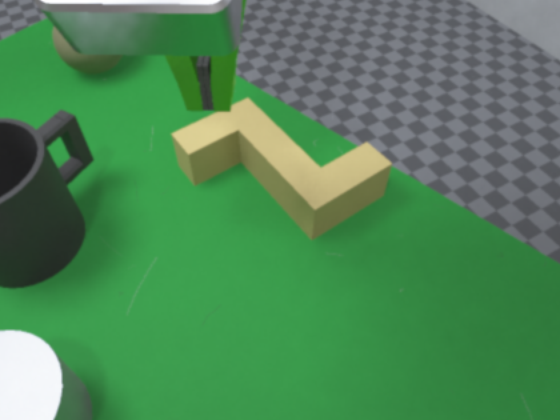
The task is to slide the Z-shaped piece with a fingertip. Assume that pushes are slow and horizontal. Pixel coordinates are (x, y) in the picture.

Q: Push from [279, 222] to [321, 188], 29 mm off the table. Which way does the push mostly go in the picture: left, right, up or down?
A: right

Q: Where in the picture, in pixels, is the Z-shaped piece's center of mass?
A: [278, 164]

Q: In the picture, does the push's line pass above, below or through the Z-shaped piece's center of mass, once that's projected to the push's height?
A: Below it

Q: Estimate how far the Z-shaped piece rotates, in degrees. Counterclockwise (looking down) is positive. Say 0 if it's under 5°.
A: 21
